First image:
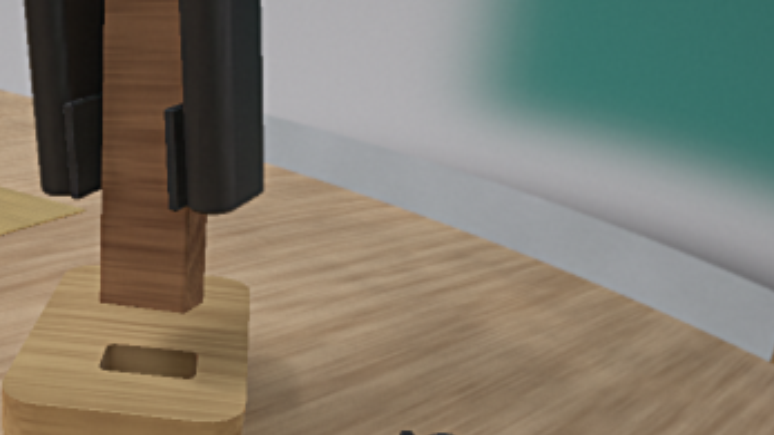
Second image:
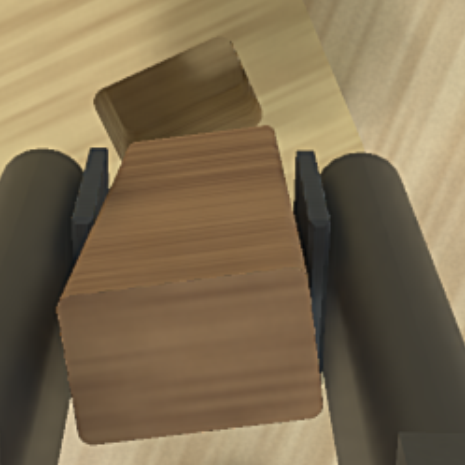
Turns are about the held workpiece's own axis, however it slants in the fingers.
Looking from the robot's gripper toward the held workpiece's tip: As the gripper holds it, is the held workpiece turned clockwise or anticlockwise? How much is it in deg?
8 degrees anticlockwise

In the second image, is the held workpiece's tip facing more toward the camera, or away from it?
away
